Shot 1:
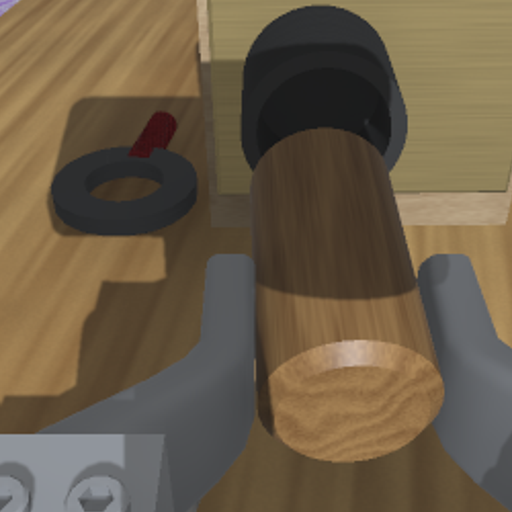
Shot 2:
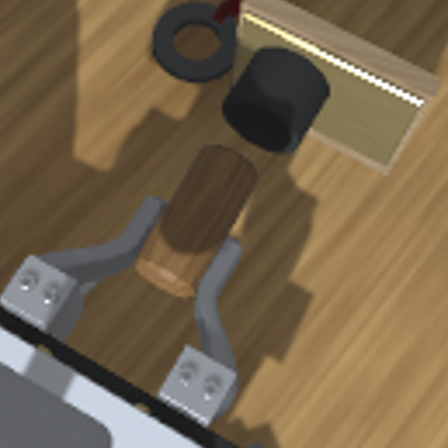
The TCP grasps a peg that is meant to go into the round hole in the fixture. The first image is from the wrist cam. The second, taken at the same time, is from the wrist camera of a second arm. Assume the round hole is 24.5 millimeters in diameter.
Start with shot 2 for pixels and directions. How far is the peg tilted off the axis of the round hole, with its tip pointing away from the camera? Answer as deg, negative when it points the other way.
-4
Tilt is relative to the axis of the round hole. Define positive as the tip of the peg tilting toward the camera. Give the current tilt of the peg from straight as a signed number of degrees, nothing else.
4
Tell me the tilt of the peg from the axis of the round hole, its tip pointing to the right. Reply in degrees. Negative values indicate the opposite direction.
-2
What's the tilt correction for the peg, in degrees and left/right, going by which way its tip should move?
2° right
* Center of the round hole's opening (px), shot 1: (323,133)
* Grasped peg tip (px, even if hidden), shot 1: (318,182)
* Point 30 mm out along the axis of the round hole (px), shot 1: (336,225)
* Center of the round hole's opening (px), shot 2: (259,126)
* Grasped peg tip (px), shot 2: (232,160)
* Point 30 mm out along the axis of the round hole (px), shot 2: (216,194)
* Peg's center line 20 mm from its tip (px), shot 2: (203,209)
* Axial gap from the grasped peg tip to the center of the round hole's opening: 16.0 mm
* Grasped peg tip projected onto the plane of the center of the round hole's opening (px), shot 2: (254,124)
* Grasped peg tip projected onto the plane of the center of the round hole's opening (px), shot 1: (313,136)
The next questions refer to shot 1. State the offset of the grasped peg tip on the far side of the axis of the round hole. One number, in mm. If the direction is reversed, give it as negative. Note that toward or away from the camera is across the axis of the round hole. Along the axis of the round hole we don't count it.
+0.4
